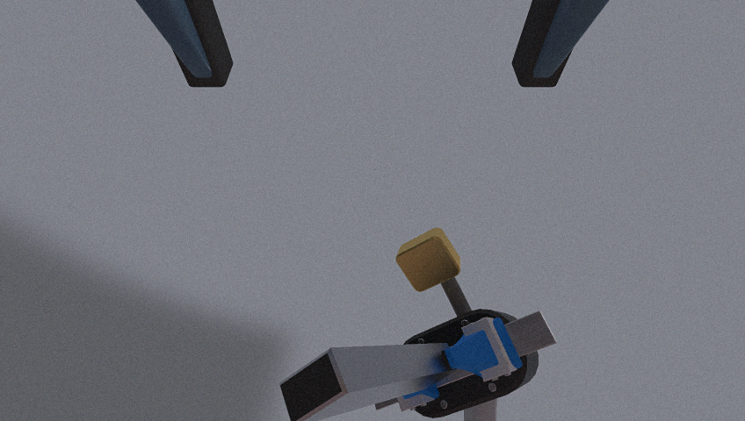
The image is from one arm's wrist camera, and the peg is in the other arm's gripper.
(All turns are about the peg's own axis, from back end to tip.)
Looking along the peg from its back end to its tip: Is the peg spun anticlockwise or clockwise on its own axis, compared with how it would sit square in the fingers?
clockwise
